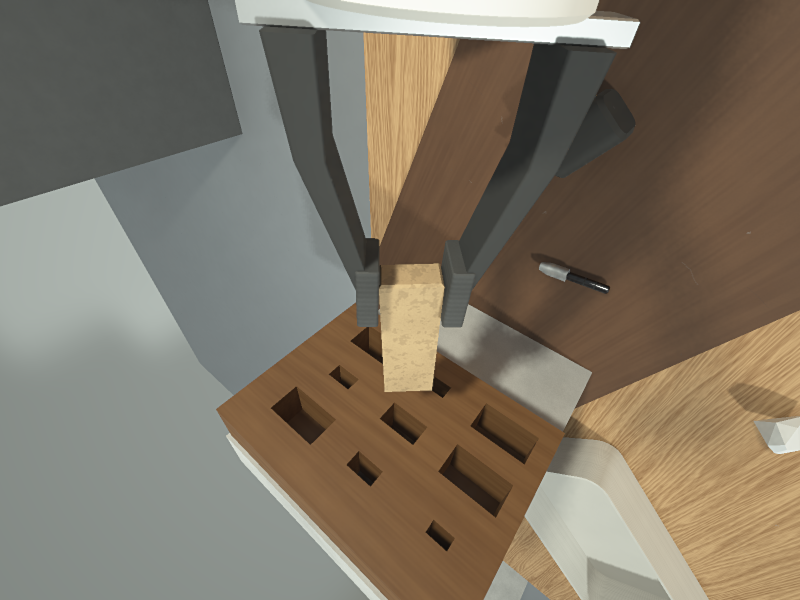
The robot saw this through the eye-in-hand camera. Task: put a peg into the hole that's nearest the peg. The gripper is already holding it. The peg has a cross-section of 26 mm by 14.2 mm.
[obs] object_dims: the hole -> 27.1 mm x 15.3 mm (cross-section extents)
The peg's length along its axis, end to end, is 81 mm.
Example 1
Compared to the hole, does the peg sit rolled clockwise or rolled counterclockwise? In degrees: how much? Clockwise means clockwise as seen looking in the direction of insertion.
41 deg counterclockwise
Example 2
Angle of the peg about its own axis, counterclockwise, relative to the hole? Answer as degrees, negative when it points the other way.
41
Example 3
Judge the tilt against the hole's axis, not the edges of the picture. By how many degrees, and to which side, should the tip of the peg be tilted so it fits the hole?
3° to the left
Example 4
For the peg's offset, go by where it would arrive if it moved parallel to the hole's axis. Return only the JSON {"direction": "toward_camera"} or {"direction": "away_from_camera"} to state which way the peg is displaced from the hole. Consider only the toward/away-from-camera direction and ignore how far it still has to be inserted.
{"direction": "away_from_camera"}
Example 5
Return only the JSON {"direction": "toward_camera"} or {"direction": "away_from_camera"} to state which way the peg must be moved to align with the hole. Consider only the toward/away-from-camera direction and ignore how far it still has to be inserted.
{"direction": "toward_camera"}
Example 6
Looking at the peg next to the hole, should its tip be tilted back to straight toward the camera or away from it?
Its tip should be tilted back toward the camera.
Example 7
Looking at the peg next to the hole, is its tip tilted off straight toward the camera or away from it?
Its tip is tilted off away from the camera.
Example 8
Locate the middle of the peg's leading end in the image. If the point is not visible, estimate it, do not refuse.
(407, 380)
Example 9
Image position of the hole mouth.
(403, 422)
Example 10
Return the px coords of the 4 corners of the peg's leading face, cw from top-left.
(386, 372), (427, 371), (429, 389), (386, 391)
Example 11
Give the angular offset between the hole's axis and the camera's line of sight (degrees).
27
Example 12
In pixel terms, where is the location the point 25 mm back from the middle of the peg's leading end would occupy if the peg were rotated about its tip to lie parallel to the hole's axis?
(410, 354)
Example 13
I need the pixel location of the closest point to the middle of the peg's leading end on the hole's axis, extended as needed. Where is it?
(407, 386)
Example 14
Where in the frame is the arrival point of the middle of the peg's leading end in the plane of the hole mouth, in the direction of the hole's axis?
(403, 417)
